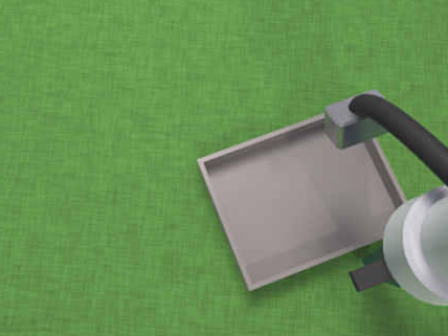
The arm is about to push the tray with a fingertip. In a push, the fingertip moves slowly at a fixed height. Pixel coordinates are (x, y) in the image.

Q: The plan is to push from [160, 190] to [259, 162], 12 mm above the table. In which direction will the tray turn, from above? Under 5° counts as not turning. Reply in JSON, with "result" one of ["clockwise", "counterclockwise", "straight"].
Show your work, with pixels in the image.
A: In the image, it goes mostly right.
The center of mass is at [302, 195].
The push's line passes above the center of mass.
Pushing right, above the center of mass, turns it clockwise.
Answer: {"result": "clockwise"}
